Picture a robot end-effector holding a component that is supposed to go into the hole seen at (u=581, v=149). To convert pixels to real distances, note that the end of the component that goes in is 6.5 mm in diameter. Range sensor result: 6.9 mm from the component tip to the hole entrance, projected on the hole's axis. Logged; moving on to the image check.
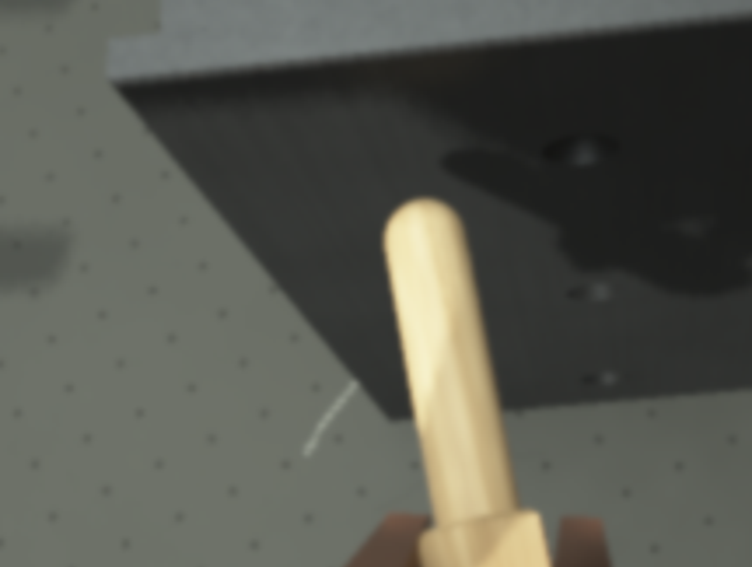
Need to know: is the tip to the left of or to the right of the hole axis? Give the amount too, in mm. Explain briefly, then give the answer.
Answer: Tip at (418, 203), hole at (581, 149)
Gap along the axis ≈ 6.9 mm
Pushed straight in, it lands at (414, 126)
Its miss has a component of 164.1 px to the left
Scale that way ≈ 11.54 px/mm
Offset = 164.1 / 11.54 = 14.2 mm
Answer: 14.2 mm left

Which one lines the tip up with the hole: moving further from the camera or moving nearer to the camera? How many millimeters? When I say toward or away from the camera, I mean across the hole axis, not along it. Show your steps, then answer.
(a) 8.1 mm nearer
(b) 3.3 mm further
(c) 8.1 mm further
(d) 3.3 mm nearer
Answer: Tip at (418, 203), hole at (581, 149)
Gap along the axis ≈ 6.9 mm
Pushed straight in, it lands at (414, 126)
Its miss has a component of 35.7 px nearer to the camera
Scale that way ≈ 4.42 px/mm
Offset = 35.7 / 4.42 = 8.1 mm
Answer: c

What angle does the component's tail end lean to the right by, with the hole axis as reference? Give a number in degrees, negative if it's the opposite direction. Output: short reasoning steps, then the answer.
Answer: Tip at (418, 203)
20 mm back along its center line: (464, 441)
If it were straight, that would be at (431, 446)
The difference has a component of 32.9 px to the right
At about 12.95 px/mm, that's 32.9 / 12.95 = 2.5 mm
Its tail end leans asin(2.5 / 20) = 7° that way, so its tip points to the left
Answer: 7

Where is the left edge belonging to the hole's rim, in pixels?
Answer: (542, 152)

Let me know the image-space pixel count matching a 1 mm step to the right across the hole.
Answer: 11.2
